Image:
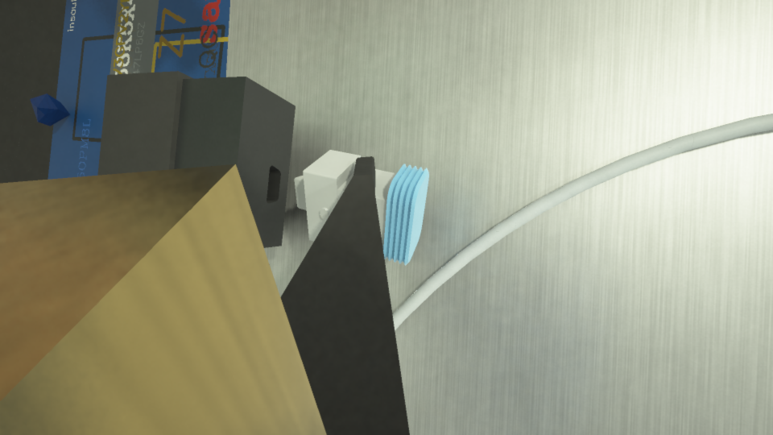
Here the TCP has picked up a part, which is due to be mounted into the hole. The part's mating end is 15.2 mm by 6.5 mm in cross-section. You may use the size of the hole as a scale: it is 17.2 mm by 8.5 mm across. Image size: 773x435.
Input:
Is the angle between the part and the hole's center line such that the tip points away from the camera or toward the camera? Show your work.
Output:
Tip at [299, 190]
50 mm back along its center line: [410, 216]
If it were straight, that would be at [411, 200]
The difference has a component of 1.7 px away from the camera
At about 0.6 px/mm, that's 1.7 / 0.6 = 2.8 mm
Its back end leans asin(2.8 / 50) = 3° that way, so its tip points toward the camera
Final answer: Toward
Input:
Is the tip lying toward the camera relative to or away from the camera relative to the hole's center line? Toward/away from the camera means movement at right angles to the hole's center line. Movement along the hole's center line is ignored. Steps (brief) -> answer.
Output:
Tip at [299, 190], hole at [274, 185]
Gap along the axis ≈ 14.7 mm
Pushed straight in, it lands at [271, 187]
Its miss has a component of 2.4 px toward the camera
Scale that way ≈ 1.41 px/mm
Offset = 2.4 / 1.41 = 1.7 mm
Final answer: Toward
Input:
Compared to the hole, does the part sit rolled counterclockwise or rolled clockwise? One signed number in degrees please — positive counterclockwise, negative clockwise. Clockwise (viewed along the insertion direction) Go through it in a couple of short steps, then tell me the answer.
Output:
Across its tip, its midline runs from [298, 175] to [301, 203]
Matched to the hole, that would run from [303, 174] to [296, 205]
So it's rolled about 32° counterclockwise
Final answer: 32
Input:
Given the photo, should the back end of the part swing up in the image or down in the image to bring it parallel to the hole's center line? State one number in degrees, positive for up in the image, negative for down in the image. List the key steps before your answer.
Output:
Tip at [299, 190]
50 mm back along its center line: [410, 216]
If it were straight, that would be at [411, 200]
The difference has a component of 16.3 px down in the image
At about 2.55 px/mm, that's 16.3 / 2.55 = 6.4 mm
Its back end leans asin(6.4 / 50) = 7° that way, so its tip points up in the image
Final answer: 7
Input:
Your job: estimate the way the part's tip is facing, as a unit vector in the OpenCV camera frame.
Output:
[-0.94, -0.22, 0.25]
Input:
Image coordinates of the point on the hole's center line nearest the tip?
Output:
[302, 187]
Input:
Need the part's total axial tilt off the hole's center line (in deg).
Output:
8
